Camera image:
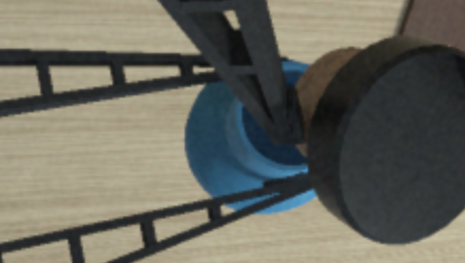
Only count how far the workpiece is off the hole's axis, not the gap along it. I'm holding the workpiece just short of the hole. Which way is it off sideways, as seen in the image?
Left.
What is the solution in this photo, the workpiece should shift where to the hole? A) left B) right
B
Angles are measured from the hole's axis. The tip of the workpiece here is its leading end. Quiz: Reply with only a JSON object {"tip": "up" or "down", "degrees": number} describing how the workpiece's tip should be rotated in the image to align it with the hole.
{"tip": "down", "degrees": 23}
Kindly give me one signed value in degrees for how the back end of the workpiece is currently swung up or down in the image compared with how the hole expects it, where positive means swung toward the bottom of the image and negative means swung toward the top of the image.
+23°
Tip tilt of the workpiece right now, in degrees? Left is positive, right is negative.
+21°
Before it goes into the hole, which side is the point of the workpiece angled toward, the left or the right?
It's angled toward the left.
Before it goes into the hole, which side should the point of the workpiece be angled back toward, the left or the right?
It should be angled back toward the right.
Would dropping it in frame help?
No
